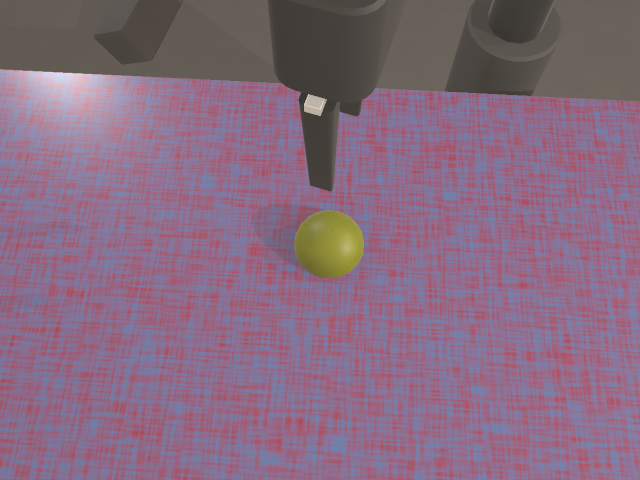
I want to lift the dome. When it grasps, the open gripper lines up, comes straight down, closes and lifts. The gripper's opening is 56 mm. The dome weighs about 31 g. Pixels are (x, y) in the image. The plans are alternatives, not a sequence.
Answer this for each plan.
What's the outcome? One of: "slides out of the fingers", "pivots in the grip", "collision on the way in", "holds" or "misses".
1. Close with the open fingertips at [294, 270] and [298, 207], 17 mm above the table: slides out of the fingers
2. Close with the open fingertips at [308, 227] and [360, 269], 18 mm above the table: collision on the way in
